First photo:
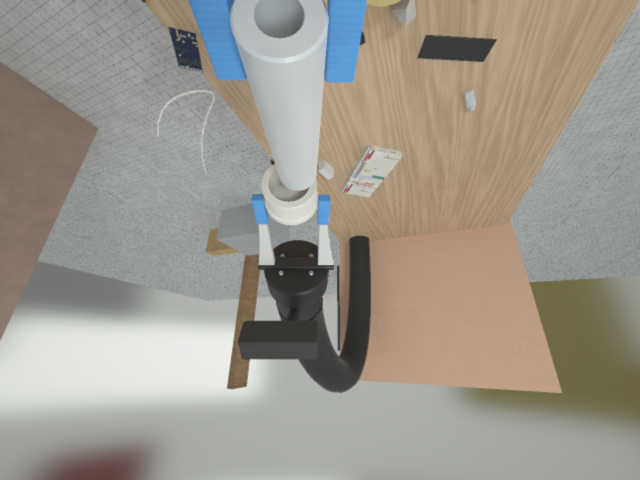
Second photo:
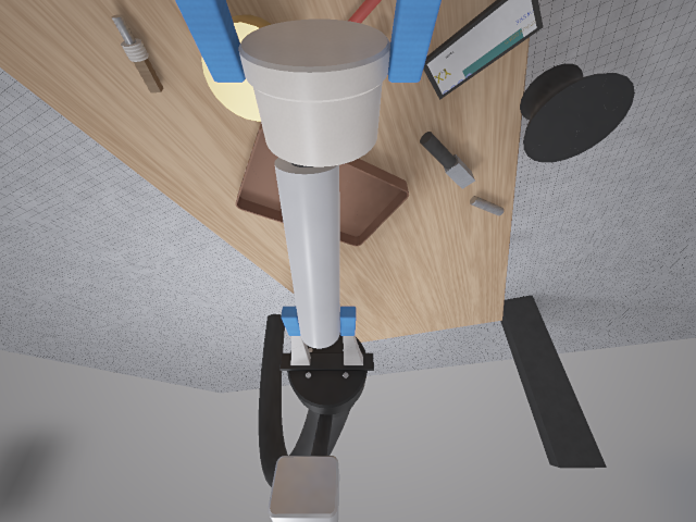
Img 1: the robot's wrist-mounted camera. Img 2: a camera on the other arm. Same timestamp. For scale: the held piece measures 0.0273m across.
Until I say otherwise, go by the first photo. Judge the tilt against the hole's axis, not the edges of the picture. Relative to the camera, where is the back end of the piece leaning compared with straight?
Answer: Toward the camera

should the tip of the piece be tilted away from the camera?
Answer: no

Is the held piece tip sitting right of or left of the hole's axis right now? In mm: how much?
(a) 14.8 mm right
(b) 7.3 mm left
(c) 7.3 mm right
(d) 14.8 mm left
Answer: c

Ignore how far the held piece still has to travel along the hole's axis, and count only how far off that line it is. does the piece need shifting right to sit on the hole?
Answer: no
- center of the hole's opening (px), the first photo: [289, 183]
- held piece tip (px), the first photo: [297, 172]
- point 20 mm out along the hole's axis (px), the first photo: [286, 167]
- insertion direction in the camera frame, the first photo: [-0.03, 0.33, 0.94]
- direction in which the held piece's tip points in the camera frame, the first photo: [-0.04, 0.11, 0.99]
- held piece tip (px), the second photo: [307, 161]
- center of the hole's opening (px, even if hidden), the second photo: [322, 134]
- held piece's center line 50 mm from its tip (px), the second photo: [314, 253]
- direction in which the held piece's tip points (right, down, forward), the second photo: [0.01, -0.77, -0.64]
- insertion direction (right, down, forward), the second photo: [0.00, -0.61, -0.80]
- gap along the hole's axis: 12.6 mm
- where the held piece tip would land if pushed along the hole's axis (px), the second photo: [303, 132]
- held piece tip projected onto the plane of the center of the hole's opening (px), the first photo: [298, 181]

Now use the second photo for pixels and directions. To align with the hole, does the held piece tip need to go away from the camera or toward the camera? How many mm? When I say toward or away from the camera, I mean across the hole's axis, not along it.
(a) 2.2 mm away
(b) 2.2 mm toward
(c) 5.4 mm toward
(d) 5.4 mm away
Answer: b

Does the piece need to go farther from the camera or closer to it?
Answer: Closer to the camera, by 2.2 mm.

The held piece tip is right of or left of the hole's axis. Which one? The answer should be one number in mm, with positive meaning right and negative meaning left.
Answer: -7.0

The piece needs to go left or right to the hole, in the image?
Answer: Right
